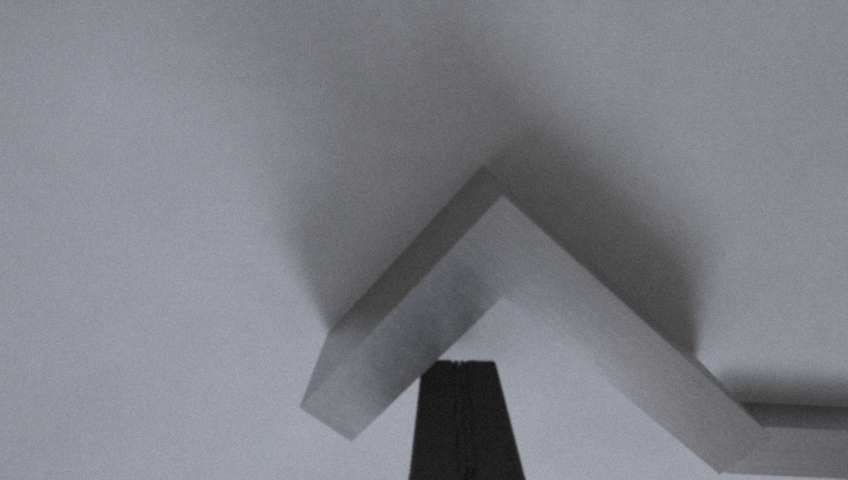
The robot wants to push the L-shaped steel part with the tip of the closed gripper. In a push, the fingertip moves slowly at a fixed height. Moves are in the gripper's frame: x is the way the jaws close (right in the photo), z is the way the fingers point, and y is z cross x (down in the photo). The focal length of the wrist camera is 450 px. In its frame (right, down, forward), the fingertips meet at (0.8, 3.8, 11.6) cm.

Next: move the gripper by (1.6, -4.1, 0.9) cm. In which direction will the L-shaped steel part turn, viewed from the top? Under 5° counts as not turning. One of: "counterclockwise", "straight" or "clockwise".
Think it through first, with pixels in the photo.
The push goes from (456, 387) to (535, 233).
In the photo, it goes mostly up.
The center of mass is at (525, 316).
The push's line passes left of the center of mass.
Pushing up, left of the center of mass, turns it clockwise.
Answer: clockwise
